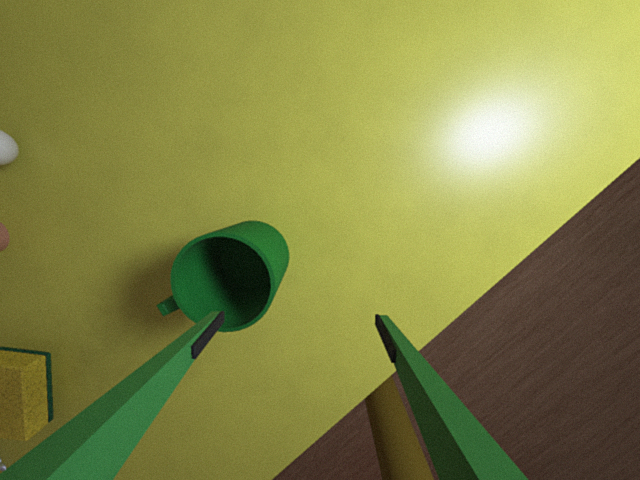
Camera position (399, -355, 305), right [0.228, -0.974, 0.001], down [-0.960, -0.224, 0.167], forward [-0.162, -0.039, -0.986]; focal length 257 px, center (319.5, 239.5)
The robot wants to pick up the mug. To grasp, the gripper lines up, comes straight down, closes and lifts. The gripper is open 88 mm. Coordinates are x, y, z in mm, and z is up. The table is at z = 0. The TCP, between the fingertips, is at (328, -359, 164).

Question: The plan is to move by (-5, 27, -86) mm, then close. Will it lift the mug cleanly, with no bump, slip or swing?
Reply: Yes
